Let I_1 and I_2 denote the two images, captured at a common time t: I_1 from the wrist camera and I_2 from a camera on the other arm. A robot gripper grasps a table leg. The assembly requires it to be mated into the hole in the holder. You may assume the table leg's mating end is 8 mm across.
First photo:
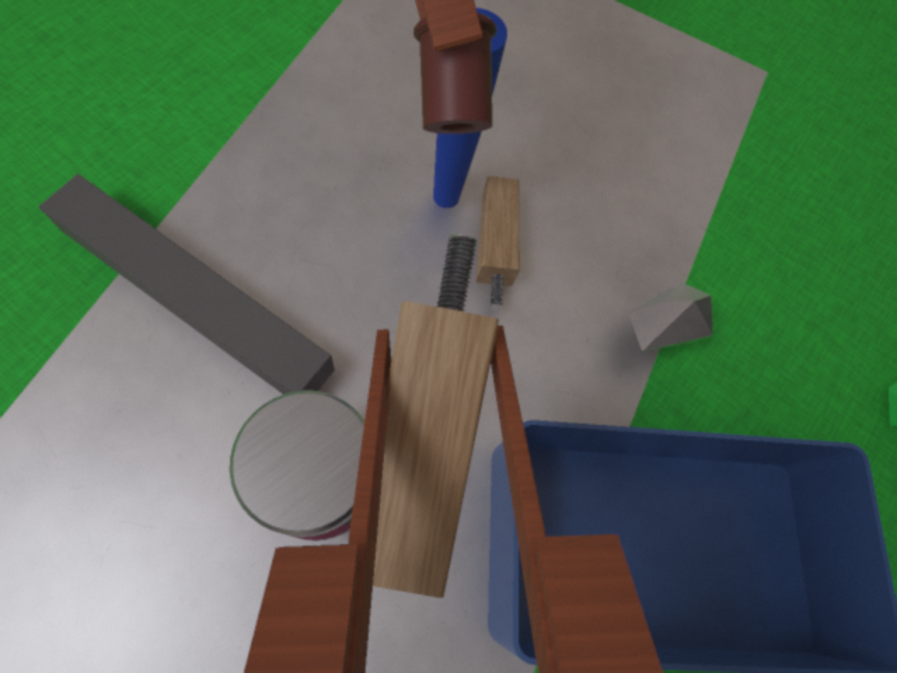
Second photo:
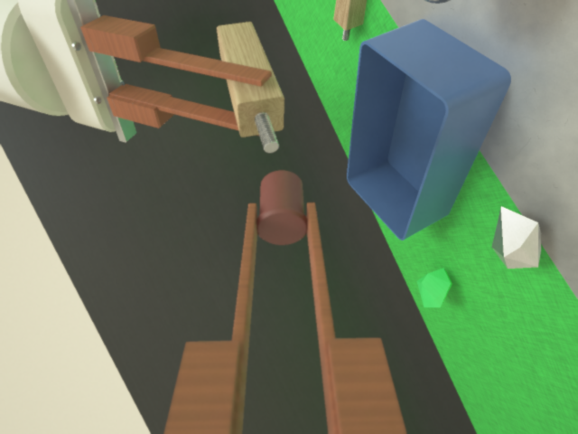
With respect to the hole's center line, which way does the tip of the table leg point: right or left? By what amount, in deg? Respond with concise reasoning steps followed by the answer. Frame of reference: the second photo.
Tip at (271, 147)
50 mm back along its center line: (249, 82)
If it were straight, that would be at (272, 96)
The difference has a component of 21.7 px left
At about 1.73 px/mm, that's 21.7 / 1.73 = 12.5 mm
Its rear end leans asin(12.5 / 50) = 14° that way, so its tip points right
=> Right, 14°

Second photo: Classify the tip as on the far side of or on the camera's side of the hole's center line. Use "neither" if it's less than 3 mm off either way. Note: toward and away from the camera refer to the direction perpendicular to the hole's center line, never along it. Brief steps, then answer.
The second photo: tip at (271, 147), hole at (281, 186)
The first photo: tip at (463, 238), hole at (457, 127)
Let g be the gap along the axis, d the offset away from the second photo's camera, and s the offset to the right in the second photo
s ≈ -4.8 mm
In the second photo it looks 19.6 mm out along the axis: 0.67 g - 0.74 d - 0.02 s = 19.6
In the first photo it looks 28.2 mm out along the axis: 0.98 g + 0.19 s = 28.2
Solving: g = 29.7 mm, d = 0.5 mm
=> neither

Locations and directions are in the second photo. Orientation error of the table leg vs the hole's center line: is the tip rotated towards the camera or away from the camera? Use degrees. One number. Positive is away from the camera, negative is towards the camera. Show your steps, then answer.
Tip at (271, 147)
50 mm back along its center line: (249, 82)
If it were straight, that would be at (272, 96)
The difference has a component of 16.5 px towards the camera
At about 1.59 px/mm, that's 16.5 / 1.59 = 10.4 mm
Its rear end leans asin(10.4 / 50) = 12° that way, so its tip points away from the camera
=> +12
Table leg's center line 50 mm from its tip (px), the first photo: (429, 423)
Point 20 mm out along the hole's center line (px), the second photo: (281, 158)
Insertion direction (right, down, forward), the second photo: [0.02, 0.73, -0.68]
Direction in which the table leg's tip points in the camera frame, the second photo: [0.27, 0.83, -0.49]
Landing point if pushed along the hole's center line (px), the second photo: (271, 187)
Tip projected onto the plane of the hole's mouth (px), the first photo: (460, 123)

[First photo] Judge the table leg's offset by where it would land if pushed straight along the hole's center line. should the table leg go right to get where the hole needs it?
no

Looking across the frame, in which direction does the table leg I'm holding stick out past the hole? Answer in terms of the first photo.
To the right.

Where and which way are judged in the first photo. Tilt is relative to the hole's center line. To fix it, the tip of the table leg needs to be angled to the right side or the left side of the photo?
It needs to be angled to the left side.

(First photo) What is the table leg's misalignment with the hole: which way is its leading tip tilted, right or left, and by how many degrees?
Right, 12 degrees
